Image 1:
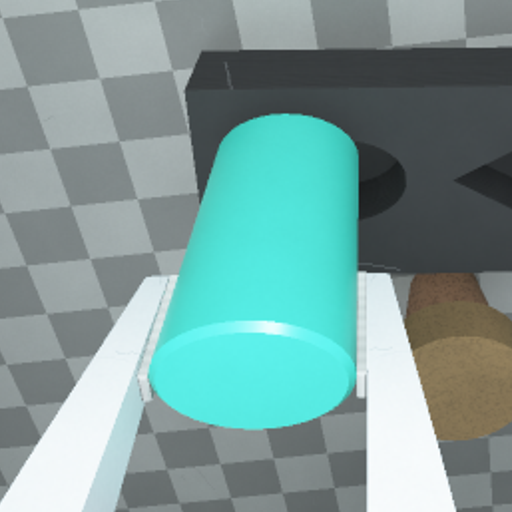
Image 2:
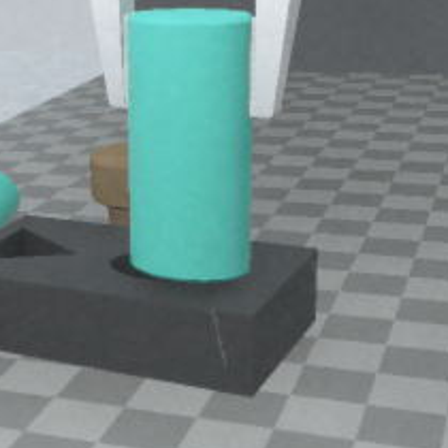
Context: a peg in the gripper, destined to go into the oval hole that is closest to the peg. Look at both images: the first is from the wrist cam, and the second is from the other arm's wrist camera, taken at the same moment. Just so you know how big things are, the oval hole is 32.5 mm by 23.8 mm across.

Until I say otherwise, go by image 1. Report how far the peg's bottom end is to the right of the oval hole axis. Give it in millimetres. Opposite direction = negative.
-12.5
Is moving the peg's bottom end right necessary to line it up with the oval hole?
yes
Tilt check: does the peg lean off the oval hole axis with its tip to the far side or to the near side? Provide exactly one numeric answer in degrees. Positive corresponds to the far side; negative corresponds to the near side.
-1
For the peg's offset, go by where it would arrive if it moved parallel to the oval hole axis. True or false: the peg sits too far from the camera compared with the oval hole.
False
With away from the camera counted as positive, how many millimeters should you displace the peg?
9.0 mm
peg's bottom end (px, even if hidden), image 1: [288, 156]
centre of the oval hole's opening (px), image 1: [339, 182]
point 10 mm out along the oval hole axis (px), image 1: [339, 206]
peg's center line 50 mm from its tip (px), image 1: [263, 310]
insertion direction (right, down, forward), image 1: [-0.03, -0.47, 0.88]
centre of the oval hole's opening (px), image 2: [165, 265]
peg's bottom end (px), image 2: [189, 267]
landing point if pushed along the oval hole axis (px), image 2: [189, 283]
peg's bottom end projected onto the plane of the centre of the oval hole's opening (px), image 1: [289, 146]
